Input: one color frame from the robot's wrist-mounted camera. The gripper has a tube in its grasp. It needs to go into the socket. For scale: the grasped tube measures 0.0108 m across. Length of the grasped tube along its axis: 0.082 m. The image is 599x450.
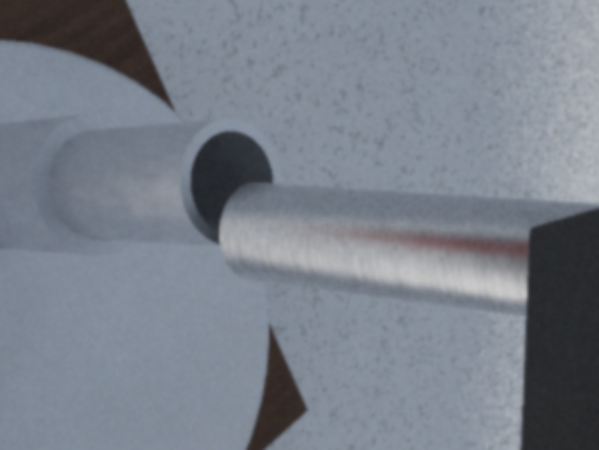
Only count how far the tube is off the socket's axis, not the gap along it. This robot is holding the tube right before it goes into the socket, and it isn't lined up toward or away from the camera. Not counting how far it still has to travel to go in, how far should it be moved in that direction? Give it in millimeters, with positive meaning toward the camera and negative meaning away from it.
+0.7 mm
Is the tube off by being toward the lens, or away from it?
Away from the lens, 0.7 mm.
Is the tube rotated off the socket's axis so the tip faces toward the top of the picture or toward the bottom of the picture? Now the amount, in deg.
up, 3°
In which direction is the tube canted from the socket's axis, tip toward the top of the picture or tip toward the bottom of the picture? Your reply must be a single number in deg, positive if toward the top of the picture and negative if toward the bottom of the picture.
3
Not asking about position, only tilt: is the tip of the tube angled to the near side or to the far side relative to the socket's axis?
near side
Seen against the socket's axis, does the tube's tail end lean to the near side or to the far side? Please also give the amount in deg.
far side, 8°
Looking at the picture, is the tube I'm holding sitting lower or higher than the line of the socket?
lower
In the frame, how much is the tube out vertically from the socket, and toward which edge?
5.3 mm, toward the bottom edge
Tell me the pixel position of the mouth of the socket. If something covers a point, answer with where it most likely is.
(233, 183)
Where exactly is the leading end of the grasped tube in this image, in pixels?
(254, 231)
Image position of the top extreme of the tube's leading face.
(256, 182)
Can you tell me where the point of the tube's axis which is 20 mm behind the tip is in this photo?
(403, 245)
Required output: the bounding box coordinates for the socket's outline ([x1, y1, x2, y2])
[190, 130, 273, 234]
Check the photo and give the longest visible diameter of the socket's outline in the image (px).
104 px
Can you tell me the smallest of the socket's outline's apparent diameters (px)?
83 px
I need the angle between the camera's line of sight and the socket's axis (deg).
38°
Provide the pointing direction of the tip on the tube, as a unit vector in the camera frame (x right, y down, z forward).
[-0.83, -0.09, 0.55]
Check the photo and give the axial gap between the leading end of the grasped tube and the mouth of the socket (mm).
2.8 mm
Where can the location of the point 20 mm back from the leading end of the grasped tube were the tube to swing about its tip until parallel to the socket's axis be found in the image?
(385, 235)
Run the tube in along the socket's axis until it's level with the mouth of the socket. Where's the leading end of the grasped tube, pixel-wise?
(238, 230)
